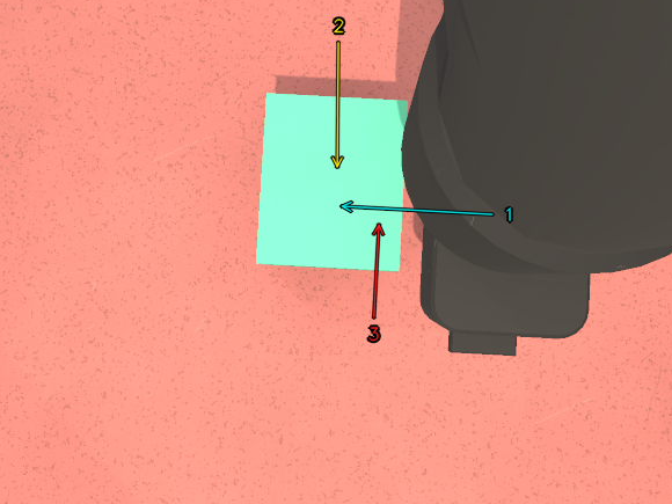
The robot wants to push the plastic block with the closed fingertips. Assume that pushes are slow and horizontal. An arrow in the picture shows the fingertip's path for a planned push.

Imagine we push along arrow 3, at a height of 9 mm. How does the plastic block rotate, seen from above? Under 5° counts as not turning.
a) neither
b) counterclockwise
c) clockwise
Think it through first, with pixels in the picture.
The push goes from [373, 317] to [378, 225].
In the picture, it goes mostly up.
The center of mass is at [334, 187].
The push's line passes right of the center of mass.
Pushing up, right of the center of mass, turns it counterclockwise.
Answer: b
